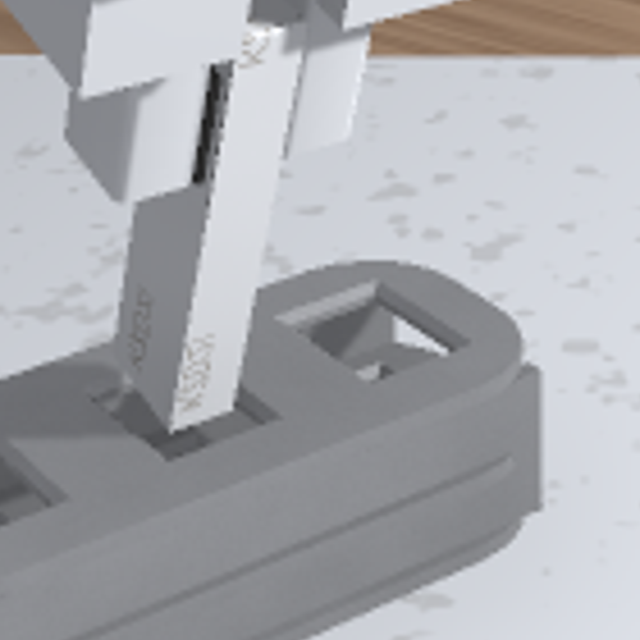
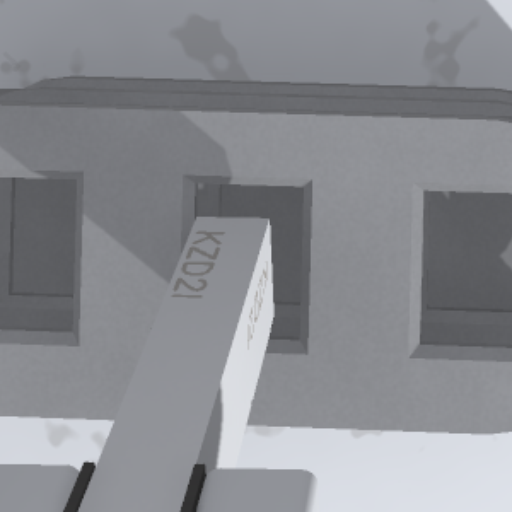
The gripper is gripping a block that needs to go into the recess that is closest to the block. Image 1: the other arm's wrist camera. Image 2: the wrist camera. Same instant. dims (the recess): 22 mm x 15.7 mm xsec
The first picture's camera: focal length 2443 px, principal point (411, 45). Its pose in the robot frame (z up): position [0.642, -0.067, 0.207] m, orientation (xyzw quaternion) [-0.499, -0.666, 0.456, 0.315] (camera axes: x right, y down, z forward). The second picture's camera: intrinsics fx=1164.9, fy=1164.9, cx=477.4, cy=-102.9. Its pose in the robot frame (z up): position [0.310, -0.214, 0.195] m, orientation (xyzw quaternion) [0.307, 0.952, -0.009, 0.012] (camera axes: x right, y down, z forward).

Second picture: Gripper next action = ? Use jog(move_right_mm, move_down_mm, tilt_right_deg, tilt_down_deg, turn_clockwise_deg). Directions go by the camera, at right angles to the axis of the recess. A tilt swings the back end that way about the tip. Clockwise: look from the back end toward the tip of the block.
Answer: jog(0.6, 0.7, -1, -19, 0)

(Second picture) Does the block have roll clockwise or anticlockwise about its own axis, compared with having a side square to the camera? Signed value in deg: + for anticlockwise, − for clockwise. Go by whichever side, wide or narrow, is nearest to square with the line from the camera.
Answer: 17.7
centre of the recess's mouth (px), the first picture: (178, 402)
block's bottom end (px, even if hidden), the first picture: (171, 384)
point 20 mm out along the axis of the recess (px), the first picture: (168, 276)
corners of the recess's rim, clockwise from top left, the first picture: (92, 388), (187, 353), (268, 416), (169, 454)
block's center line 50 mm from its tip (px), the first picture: (218, 111)
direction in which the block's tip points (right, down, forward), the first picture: [-0.18, 0.78, 0.60]
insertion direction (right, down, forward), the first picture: [0.03, 0.92, 0.39]
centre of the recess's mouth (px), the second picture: (245, 264)
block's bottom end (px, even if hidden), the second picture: (236, 265)
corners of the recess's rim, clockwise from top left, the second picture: (192, 185), (302, 189), (298, 343), (188, 340)
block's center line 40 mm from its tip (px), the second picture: (162, 495)
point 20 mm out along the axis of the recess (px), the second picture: (209, 313)
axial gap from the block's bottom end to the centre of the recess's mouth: 2.8 mm
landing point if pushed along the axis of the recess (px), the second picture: (241, 259)
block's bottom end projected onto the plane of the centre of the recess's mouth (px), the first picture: (172, 401)
